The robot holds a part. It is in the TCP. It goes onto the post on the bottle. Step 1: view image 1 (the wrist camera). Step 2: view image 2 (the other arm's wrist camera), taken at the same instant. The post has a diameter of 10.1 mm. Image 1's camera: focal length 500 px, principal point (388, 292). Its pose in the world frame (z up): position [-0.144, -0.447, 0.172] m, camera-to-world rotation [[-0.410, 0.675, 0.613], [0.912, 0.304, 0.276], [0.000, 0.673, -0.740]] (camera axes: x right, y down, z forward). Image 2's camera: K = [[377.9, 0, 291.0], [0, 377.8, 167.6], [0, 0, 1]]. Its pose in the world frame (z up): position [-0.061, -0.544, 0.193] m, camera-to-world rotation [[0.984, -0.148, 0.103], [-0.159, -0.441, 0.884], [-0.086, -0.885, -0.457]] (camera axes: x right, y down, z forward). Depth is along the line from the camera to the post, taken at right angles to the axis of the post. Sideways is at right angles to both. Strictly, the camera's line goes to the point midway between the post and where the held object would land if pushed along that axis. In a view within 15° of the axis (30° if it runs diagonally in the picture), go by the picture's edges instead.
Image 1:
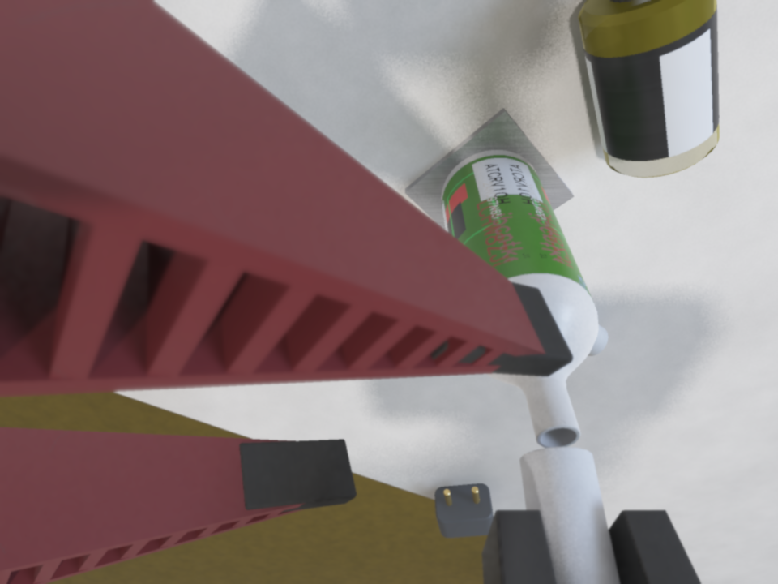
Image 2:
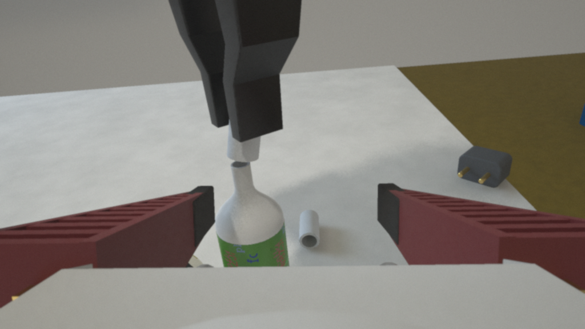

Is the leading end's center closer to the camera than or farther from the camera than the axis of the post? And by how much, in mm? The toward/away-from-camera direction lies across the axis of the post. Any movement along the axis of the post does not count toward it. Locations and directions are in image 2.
closer, 1 mm

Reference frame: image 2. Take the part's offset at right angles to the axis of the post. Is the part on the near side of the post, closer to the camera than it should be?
Yes

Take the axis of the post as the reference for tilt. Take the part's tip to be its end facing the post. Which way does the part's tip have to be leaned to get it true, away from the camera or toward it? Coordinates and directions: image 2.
Away

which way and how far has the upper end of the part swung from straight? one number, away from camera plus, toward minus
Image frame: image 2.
+5°

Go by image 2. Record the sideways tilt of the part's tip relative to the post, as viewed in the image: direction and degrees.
Left, 13°

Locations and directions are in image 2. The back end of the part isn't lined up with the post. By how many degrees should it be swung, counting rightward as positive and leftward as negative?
-13°

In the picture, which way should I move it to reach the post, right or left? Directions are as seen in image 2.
left

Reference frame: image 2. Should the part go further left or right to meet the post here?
left
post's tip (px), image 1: (558, 437)
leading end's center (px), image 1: (555, 456)
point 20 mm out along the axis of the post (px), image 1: (583, 526)
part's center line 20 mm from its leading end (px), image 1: (572, 555)
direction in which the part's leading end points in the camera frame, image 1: [0.01, -0.83, 0.56]
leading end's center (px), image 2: (242, 156)
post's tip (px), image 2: (240, 163)
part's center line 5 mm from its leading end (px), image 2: (243, 147)
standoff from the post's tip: 4 mm
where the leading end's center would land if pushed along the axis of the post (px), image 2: (244, 163)
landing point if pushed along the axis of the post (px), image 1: (551, 441)
